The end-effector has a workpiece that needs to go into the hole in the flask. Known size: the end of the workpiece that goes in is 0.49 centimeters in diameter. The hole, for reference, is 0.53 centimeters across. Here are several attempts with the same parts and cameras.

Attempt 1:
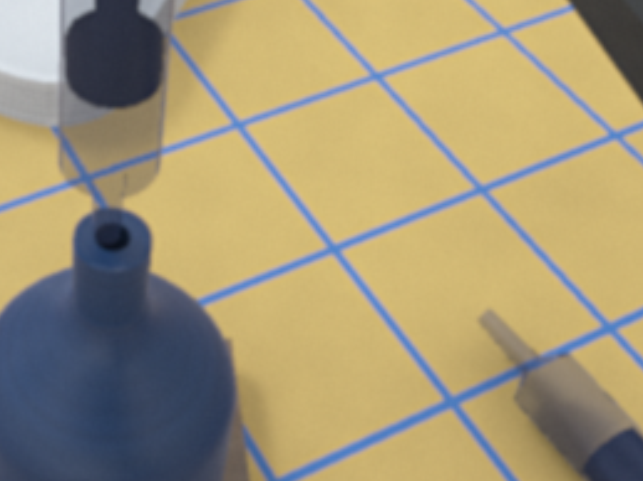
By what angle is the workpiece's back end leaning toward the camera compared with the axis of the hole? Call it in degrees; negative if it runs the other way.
0.0

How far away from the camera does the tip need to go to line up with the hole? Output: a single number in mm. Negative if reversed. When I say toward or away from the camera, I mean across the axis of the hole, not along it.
-0.4

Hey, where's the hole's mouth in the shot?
(112, 236)

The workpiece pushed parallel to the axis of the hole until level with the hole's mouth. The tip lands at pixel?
(106, 234)

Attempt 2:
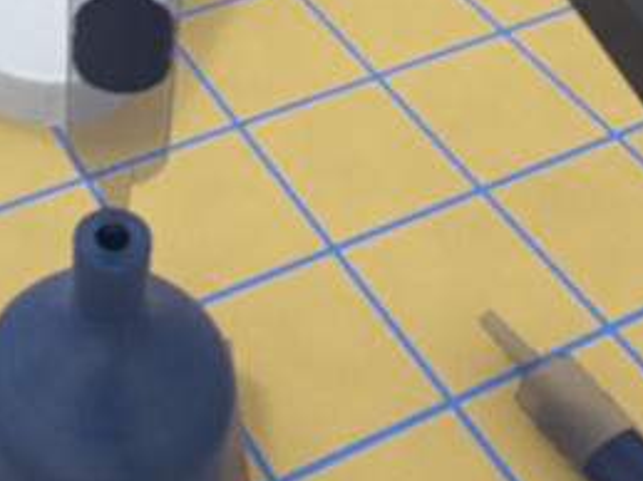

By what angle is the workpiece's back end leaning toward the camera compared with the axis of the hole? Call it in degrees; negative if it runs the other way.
0.0

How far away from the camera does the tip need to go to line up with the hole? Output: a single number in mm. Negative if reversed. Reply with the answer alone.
0.0

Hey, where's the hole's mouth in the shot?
(112, 236)

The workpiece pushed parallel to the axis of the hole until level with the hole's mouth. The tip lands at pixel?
(112, 236)

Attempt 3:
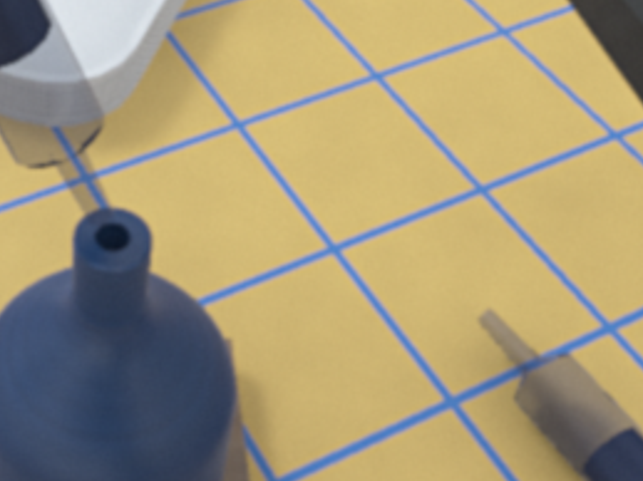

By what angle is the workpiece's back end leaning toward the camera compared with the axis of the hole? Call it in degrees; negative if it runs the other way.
-9.2

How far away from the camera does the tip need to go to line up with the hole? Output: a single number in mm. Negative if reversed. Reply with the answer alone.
-1.0

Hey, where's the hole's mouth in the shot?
(112, 236)

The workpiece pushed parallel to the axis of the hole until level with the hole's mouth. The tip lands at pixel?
(100, 230)

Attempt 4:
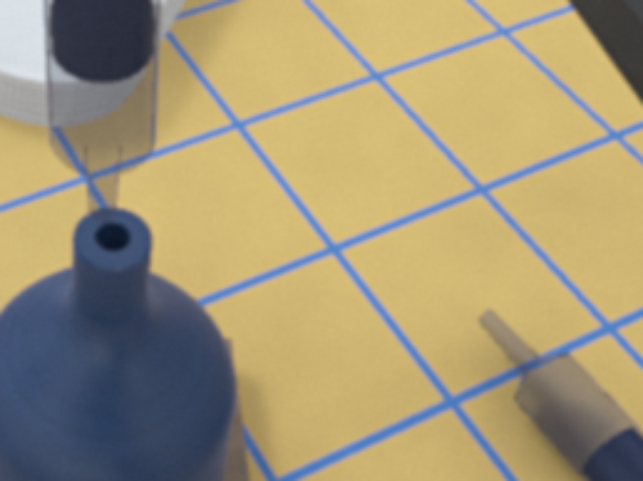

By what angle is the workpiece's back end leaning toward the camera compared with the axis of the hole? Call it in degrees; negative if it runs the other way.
1.6

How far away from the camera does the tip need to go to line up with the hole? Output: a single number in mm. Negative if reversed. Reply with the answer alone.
2.3

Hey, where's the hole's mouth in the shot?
(112, 236)

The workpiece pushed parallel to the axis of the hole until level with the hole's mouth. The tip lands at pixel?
(100, 248)

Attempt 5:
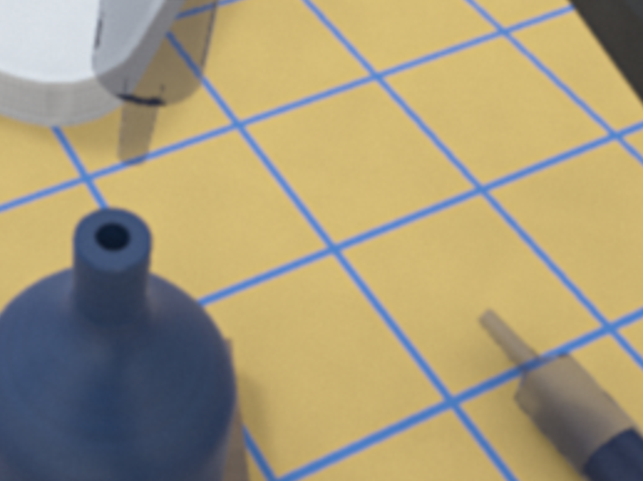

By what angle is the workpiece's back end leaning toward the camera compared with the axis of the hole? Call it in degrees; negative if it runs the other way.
-1.9

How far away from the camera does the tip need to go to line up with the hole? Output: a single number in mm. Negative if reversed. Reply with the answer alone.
2.7

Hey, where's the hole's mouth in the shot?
(112, 236)

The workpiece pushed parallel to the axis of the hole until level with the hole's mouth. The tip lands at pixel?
(125, 252)

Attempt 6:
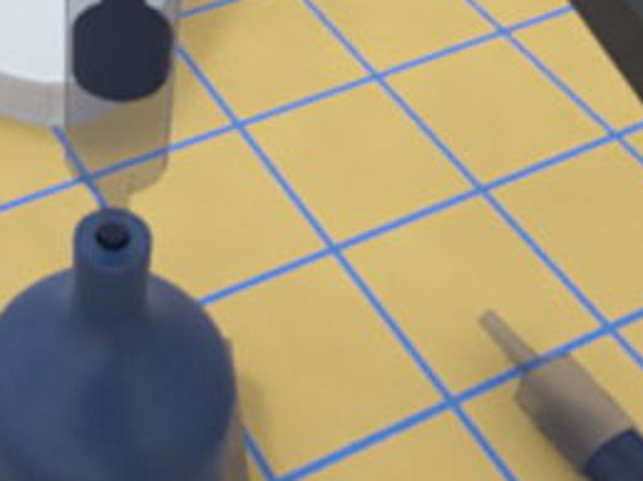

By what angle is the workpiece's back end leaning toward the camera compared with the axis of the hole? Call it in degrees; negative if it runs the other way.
-0.3

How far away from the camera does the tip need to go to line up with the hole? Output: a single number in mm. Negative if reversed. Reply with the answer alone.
1.4

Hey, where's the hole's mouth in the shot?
(112, 236)

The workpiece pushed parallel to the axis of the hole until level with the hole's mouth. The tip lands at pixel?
(112, 244)

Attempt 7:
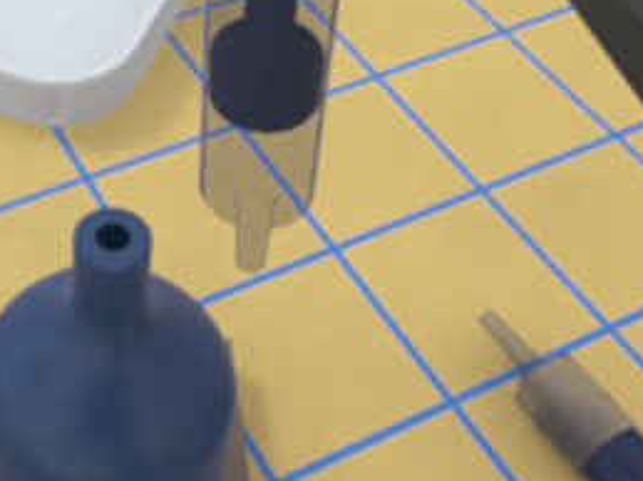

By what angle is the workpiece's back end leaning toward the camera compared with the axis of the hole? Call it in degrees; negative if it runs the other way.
2.4

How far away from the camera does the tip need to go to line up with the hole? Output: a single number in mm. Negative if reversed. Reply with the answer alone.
11.0

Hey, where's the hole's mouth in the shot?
(112, 236)

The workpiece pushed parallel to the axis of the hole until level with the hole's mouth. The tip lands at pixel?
(240, 318)

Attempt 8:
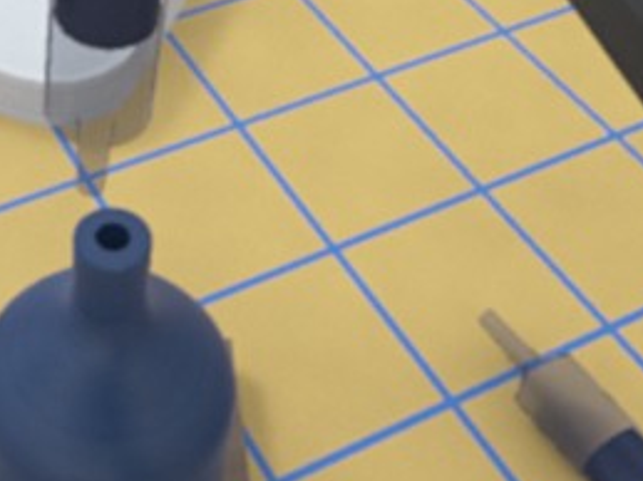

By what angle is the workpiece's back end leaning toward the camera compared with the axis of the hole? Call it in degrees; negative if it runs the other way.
1.4

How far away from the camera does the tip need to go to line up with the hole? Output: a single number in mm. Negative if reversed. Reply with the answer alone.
2.4

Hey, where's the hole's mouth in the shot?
(112, 236)

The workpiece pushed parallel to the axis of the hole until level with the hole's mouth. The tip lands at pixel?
(88, 248)
